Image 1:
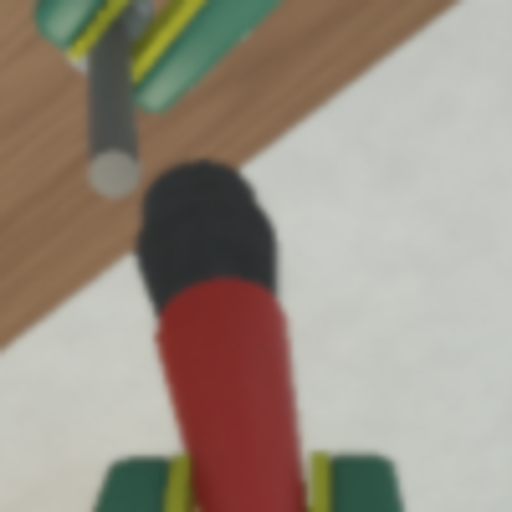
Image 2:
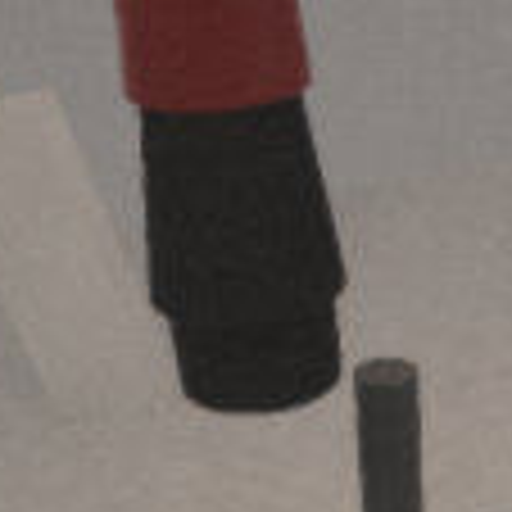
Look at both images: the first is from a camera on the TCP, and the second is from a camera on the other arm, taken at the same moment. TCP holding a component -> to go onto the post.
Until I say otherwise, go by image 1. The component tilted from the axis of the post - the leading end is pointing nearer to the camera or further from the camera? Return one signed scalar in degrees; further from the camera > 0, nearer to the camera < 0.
-1.4
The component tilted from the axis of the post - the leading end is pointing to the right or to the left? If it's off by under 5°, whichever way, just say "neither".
neither
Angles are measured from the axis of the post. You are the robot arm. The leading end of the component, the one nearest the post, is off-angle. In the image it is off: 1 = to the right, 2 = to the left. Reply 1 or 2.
2
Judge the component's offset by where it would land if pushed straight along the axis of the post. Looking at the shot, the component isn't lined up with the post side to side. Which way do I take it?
Left
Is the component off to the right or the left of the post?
It's off to the right.
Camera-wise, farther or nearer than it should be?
Farther
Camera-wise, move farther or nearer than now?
Nearer
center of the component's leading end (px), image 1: (199, 210)
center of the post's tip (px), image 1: (114, 174)
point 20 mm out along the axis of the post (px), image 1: (119, 274)
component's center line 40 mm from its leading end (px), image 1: (242, 441)
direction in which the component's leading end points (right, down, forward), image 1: [-0.16, -0.64, 0.75]
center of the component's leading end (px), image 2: (263, 379)
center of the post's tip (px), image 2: (386, 371)
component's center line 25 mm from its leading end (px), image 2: (215, 63)
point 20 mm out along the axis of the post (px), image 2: (375, 130)
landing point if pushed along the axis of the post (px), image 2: (263, 384)
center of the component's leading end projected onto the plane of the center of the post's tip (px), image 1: (199, 208)
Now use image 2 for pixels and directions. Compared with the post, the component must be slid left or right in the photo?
Right
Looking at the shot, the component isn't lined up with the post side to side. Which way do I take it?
Right
